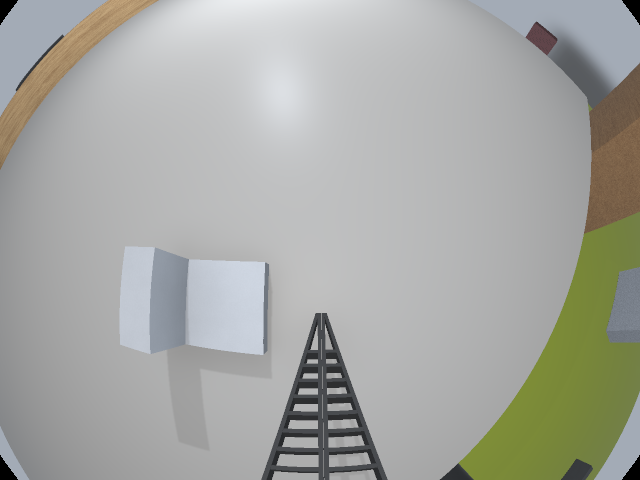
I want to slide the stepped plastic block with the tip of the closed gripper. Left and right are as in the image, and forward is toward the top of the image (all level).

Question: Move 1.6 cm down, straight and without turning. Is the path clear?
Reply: No.
